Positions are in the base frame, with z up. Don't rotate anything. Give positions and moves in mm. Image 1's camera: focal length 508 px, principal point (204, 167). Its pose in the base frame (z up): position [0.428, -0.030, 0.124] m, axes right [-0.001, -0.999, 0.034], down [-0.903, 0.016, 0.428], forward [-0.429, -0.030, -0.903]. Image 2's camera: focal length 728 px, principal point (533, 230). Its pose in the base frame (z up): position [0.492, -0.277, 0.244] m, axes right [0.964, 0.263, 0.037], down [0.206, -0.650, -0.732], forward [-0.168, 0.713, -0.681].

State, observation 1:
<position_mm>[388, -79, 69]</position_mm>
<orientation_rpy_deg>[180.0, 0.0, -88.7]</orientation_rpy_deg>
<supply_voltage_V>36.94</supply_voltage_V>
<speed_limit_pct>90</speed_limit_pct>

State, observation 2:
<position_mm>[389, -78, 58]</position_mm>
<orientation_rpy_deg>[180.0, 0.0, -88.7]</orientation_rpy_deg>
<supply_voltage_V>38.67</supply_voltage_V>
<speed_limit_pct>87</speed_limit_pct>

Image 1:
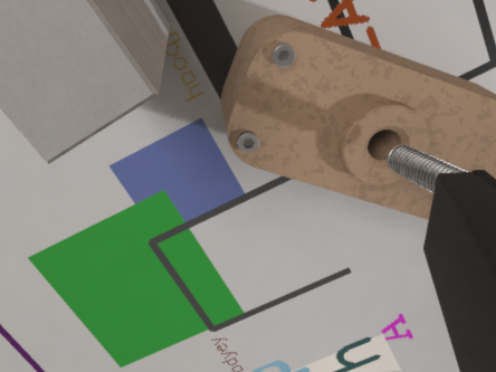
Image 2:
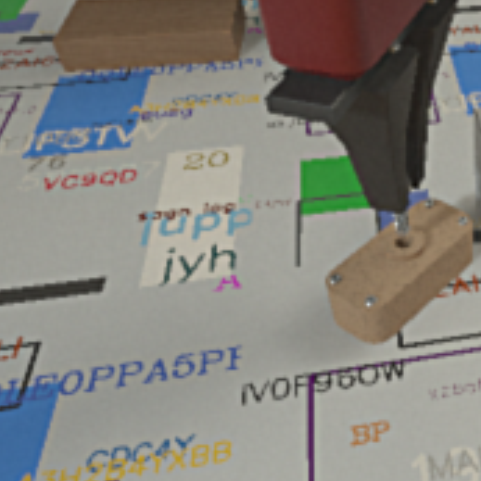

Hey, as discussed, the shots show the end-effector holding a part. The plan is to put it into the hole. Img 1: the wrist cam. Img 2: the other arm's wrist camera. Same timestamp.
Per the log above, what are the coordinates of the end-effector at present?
[389, -78, 58]
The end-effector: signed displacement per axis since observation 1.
[1, 1, -11]
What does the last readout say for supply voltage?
38.67 V
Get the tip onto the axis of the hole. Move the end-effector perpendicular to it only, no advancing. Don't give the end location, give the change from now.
[0, 0, 0]
